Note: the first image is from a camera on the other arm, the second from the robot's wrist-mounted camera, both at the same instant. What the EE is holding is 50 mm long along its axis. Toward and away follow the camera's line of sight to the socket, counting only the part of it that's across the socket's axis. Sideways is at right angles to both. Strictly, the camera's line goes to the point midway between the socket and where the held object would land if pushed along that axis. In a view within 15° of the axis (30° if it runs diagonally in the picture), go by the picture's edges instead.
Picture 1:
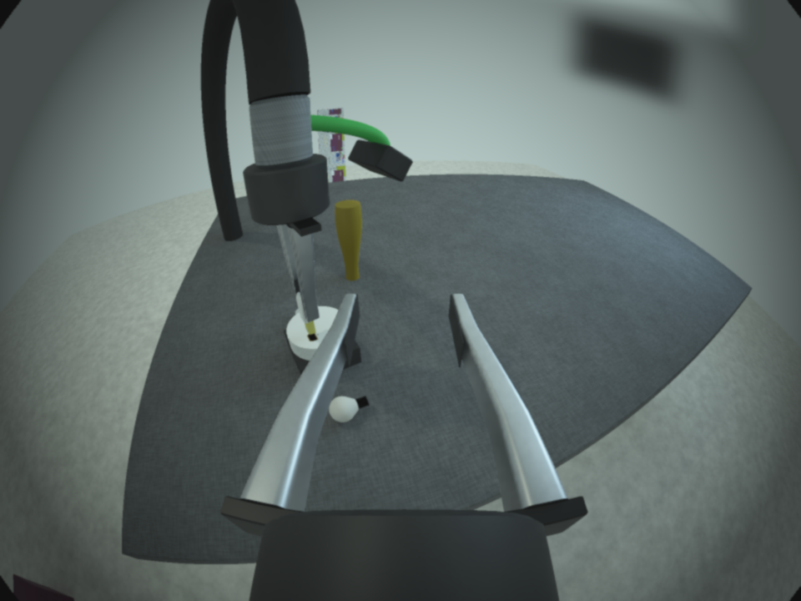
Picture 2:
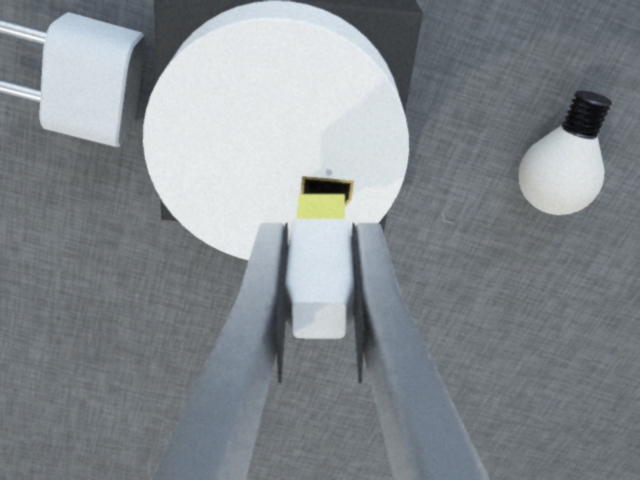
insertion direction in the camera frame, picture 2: [0.00, -0.53, 0.85]
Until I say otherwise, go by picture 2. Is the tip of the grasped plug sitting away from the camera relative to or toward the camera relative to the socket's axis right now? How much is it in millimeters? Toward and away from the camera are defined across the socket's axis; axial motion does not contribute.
0 mm
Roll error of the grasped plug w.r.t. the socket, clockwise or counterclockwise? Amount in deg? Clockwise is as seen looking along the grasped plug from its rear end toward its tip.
counterclockwise, 6°
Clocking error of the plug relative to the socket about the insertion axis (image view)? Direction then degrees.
CCW 6 deg
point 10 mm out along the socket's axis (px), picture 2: (326, 211)
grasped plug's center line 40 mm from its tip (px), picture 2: (319, 292)
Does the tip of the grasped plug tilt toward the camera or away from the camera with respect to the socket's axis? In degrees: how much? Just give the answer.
away, 1°
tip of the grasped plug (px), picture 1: (310, 330)
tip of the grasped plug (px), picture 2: (321, 206)
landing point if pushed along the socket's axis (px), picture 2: (321, 192)
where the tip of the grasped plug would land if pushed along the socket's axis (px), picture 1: (311, 335)
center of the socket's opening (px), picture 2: (326, 194)
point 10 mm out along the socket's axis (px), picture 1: (310, 330)
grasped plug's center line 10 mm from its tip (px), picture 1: (309, 323)
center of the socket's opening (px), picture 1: (312, 336)
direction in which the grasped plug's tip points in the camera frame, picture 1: [-0.03, 0.80, 0.60]
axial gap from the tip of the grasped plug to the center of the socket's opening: 8 mm
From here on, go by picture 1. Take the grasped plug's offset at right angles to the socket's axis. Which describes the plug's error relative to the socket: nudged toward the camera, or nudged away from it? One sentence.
It's nudged away from the camera.
